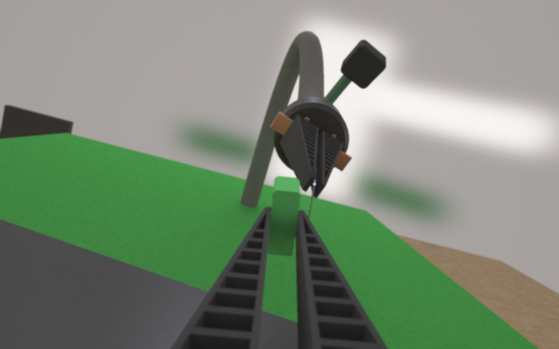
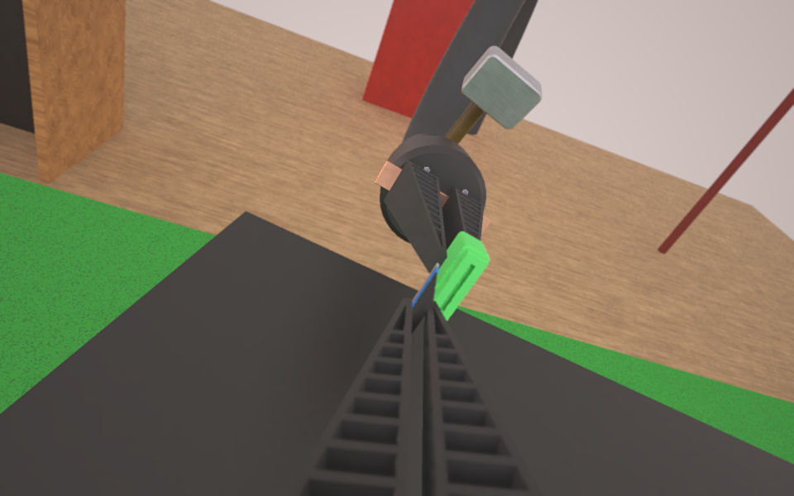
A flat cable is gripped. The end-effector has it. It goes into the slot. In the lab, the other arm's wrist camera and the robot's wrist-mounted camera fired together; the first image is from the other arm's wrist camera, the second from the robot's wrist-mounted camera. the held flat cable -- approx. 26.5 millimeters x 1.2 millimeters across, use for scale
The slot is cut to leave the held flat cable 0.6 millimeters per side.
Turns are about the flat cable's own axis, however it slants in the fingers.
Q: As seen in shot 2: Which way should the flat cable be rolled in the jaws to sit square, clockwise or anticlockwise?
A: Anticlockwise
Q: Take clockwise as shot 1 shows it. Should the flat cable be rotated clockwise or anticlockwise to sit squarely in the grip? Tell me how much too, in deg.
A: 24° clockwise
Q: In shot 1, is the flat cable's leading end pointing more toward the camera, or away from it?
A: Toward
